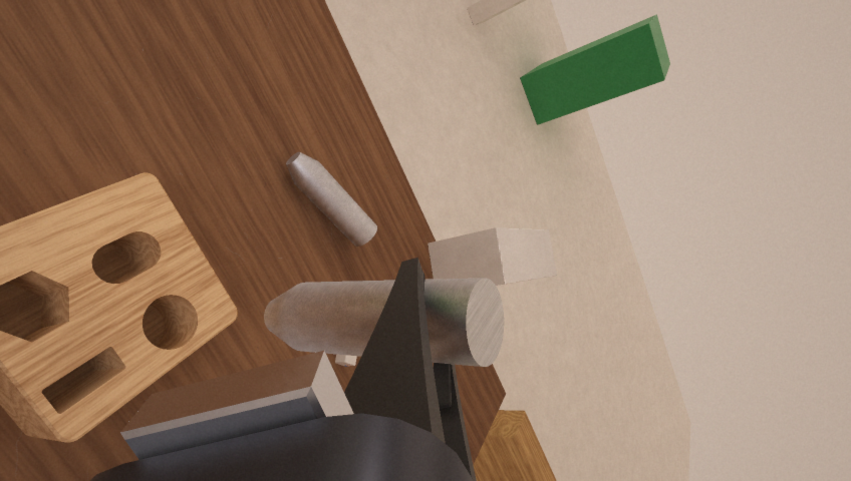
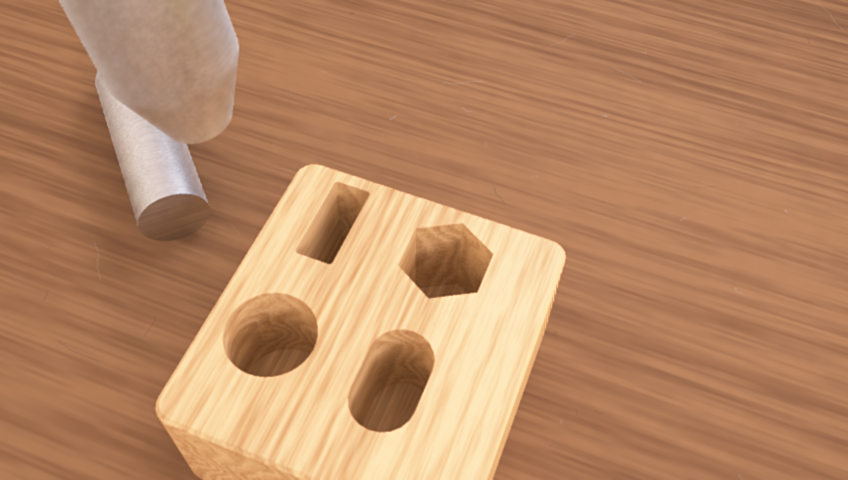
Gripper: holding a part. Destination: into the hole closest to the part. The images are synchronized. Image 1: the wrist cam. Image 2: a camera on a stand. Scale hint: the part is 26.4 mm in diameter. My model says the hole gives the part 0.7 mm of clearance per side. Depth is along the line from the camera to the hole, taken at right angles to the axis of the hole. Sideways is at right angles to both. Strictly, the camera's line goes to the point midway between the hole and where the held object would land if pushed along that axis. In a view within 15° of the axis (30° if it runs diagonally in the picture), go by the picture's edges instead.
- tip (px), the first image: [278, 315]
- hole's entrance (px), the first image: [171, 321]
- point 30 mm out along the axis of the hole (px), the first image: [201, 316]
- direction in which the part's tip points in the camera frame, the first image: [-0.84, 0.06, 0.54]
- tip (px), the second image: [198, 118]
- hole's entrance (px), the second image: [270, 333]
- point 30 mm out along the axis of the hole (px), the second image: [255, 280]
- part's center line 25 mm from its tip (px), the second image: [154, 22]
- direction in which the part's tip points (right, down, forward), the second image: [0.11, 0.60, 0.79]
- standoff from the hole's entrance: 88.3 mm
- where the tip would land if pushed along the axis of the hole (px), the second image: [260, 321]
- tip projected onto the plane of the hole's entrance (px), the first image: [172, 331]
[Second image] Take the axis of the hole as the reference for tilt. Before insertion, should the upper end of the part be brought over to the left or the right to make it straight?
right
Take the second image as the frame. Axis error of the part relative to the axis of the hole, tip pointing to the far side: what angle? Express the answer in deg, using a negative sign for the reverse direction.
-5
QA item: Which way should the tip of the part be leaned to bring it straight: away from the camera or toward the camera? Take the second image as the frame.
The tip should be leaned 5° away from the camera.
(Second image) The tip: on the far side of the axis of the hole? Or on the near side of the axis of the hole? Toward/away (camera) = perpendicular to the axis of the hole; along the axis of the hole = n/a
far side
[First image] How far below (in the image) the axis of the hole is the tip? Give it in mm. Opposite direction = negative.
5.2
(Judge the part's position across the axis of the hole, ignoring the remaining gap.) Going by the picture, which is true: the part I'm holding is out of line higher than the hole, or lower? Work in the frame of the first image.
lower
